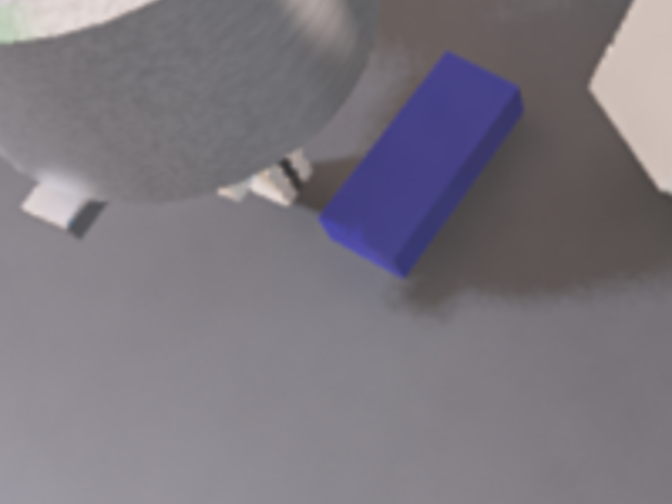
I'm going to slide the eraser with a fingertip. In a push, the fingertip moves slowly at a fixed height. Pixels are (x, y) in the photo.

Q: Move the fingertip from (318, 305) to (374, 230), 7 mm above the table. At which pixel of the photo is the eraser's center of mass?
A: (425, 162)

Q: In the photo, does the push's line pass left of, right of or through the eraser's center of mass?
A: Through it

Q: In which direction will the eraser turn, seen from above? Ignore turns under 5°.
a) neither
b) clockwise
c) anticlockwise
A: a
